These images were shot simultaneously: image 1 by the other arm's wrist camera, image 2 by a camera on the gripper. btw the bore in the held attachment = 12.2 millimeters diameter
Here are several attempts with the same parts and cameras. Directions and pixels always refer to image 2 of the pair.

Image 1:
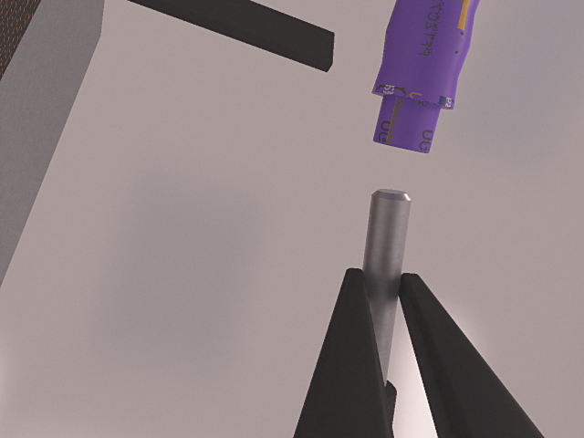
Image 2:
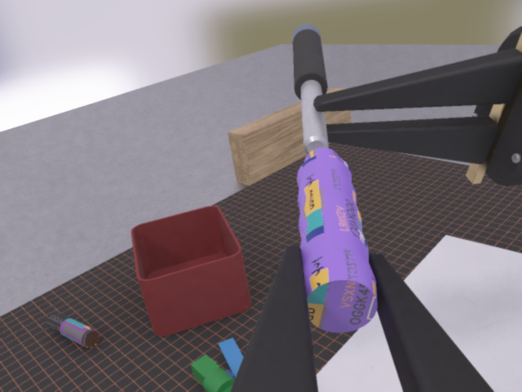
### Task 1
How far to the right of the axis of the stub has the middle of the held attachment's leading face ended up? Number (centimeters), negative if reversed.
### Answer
0.2
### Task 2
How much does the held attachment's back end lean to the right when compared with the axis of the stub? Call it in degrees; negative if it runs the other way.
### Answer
1
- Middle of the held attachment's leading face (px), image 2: [322, 163]
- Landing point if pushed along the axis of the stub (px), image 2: [320, 147]
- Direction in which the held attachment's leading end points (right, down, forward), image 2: [0.04, -0.53, 0.85]
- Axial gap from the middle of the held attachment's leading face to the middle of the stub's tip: 1.3 cm

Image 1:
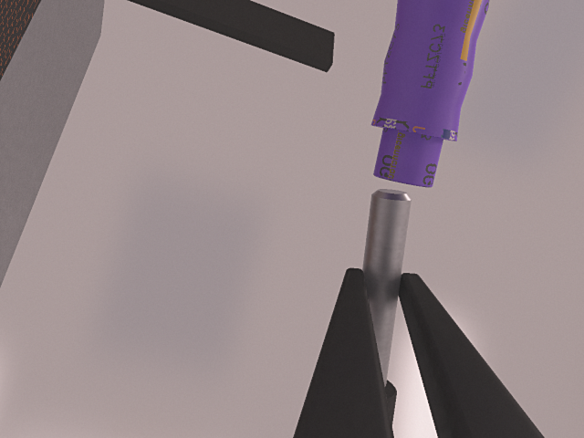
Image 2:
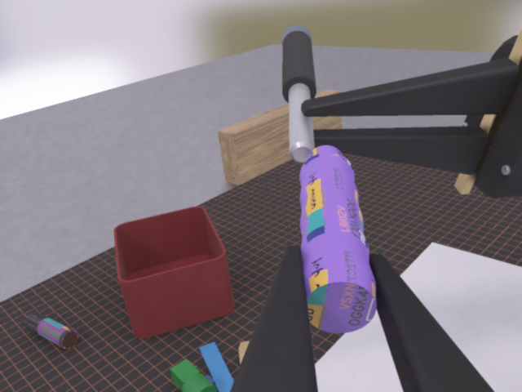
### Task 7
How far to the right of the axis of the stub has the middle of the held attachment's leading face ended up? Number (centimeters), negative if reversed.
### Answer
1.0
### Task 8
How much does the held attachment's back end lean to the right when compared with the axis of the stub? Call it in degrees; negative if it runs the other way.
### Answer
-1
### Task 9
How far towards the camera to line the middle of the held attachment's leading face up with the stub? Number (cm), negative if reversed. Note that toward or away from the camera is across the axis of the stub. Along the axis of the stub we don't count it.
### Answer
0.2
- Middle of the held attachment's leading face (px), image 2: [325, 161]
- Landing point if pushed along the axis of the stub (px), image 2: [324, 155]
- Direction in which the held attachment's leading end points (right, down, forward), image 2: [0.06, -0.54, 0.84]
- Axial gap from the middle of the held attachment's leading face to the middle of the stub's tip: 0.4 cm

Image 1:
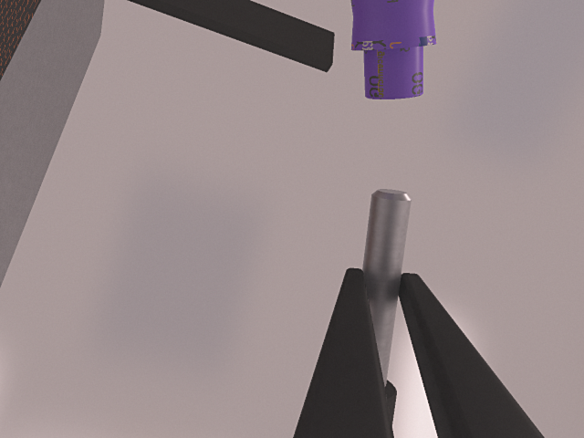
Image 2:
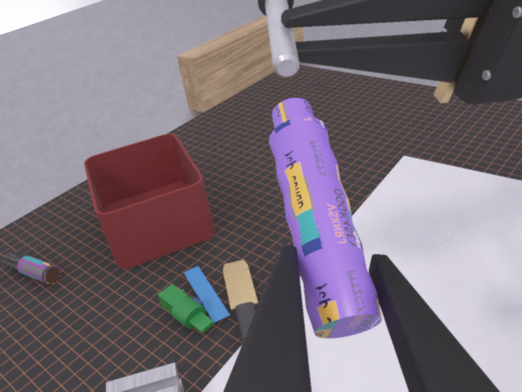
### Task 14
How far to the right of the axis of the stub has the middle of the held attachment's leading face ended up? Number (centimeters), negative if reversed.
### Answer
-0.1
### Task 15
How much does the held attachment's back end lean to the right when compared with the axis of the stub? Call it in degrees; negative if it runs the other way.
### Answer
4
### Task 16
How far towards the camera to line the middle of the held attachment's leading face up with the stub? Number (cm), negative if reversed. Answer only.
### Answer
0.3
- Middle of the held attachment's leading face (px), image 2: [291, 111]
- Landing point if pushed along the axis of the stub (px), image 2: [285, 73]
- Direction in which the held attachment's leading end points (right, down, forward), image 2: [-0.16, -0.83, 0.53]
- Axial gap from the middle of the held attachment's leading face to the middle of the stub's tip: 2.6 cm

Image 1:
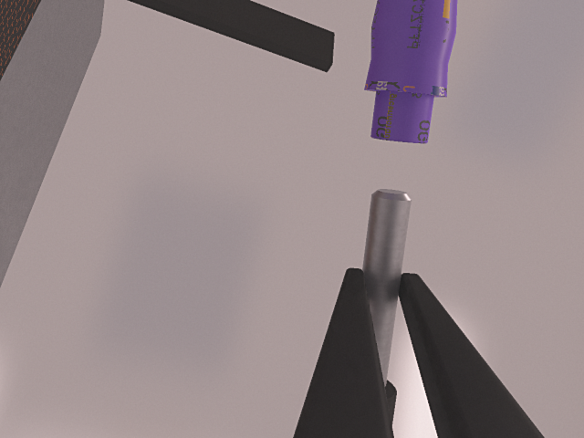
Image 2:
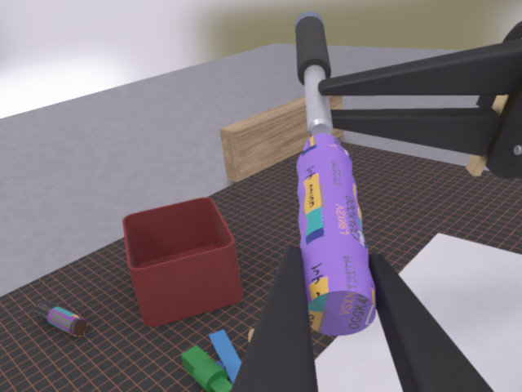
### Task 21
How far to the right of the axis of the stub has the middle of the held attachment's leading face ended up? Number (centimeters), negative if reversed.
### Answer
0.0
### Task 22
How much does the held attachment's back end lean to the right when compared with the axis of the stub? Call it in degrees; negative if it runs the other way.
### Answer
0
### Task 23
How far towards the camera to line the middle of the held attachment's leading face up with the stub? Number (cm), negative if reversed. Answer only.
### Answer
0.0
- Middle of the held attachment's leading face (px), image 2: [322, 149]
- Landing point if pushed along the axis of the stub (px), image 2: [320, 131]
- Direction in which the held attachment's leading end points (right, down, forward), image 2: [0.04, -0.62, 0.78]
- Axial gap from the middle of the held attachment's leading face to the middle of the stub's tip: 1.4 cm

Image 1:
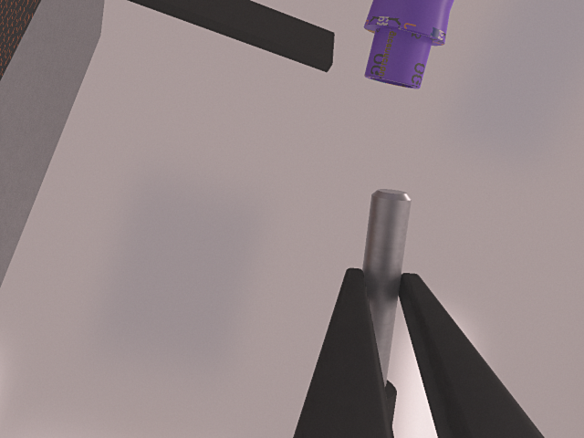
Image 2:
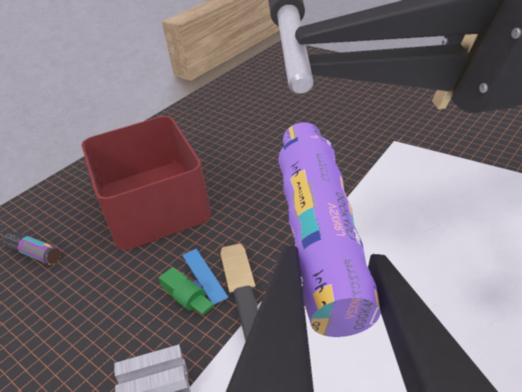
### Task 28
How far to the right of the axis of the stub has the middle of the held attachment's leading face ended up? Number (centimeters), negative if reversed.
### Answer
-0.4
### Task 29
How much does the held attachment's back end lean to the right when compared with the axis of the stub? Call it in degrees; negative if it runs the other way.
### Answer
3
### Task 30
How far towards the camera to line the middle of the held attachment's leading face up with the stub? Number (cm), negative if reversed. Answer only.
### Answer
0.2
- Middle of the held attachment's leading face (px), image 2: [301, 137]
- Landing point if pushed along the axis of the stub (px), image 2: [293, 91]
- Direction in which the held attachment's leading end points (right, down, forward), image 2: [-0.09, -0.69, 0.72]
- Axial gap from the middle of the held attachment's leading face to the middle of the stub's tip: 3.0 cm
